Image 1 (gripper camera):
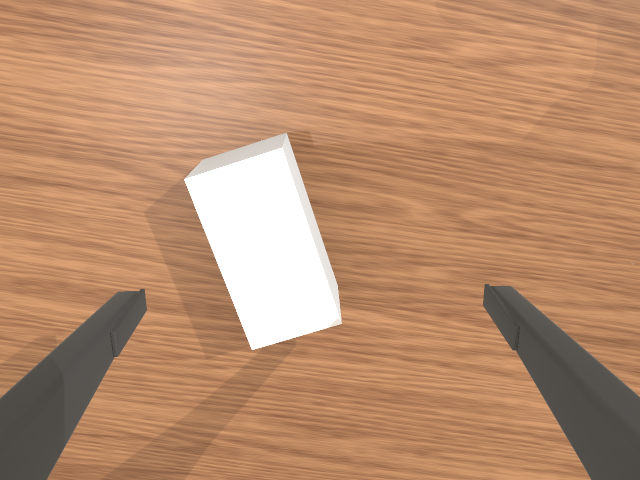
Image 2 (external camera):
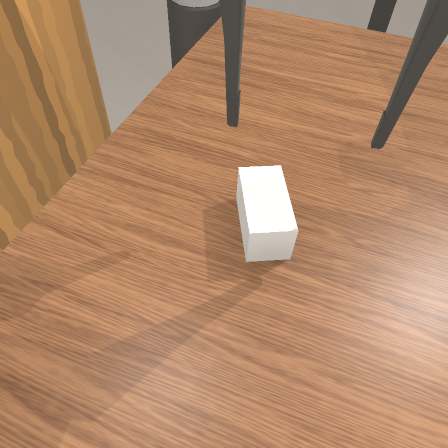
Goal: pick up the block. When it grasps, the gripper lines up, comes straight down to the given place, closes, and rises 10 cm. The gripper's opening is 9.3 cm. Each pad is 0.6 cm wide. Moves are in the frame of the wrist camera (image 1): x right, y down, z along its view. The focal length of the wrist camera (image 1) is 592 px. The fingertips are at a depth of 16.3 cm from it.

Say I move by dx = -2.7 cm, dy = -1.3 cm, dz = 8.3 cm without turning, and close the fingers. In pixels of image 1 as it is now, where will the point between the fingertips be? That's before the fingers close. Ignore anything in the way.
(251, 246)

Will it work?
Yes.

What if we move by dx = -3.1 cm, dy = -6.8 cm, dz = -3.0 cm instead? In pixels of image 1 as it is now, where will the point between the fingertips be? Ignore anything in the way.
(176, 6)

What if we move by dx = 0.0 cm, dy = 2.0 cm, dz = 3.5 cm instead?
(316, 345)

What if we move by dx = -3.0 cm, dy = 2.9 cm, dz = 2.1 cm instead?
(220, 383)

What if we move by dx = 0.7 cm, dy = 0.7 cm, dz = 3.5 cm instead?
(338, 307)

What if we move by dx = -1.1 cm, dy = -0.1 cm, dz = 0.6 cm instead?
(277, 293)

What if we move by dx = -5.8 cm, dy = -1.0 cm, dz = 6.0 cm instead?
(163, 256)

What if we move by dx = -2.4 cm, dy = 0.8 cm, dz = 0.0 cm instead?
(228, 326)

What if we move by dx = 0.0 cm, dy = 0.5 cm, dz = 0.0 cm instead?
(315, 314)
